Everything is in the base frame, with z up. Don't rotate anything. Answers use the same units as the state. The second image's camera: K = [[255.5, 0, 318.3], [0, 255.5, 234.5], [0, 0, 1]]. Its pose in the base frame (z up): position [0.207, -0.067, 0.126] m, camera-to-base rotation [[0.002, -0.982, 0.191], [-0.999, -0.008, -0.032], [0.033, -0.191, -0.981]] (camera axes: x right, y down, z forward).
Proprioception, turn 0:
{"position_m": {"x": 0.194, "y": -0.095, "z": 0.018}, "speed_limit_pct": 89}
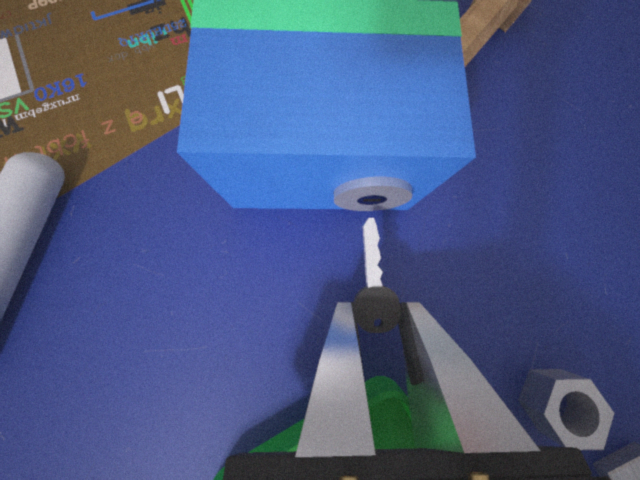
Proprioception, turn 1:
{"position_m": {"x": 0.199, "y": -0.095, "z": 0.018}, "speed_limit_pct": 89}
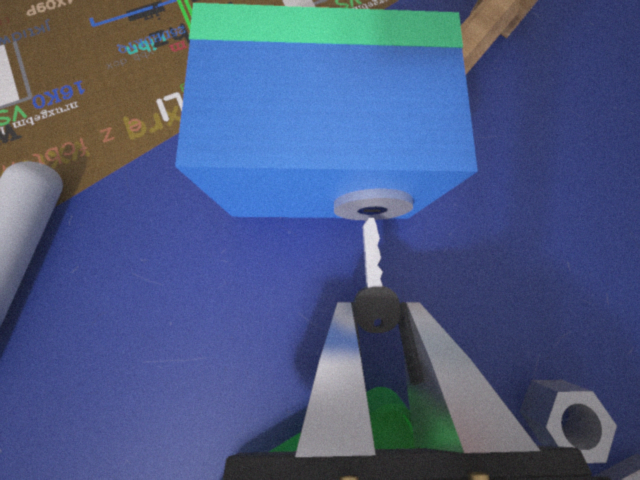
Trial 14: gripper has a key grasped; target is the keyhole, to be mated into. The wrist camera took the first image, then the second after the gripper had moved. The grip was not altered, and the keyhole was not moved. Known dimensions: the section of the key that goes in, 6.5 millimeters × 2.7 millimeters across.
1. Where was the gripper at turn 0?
{"x": 0.194, "y": -0.095, "z": 0.018}
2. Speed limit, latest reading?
89%
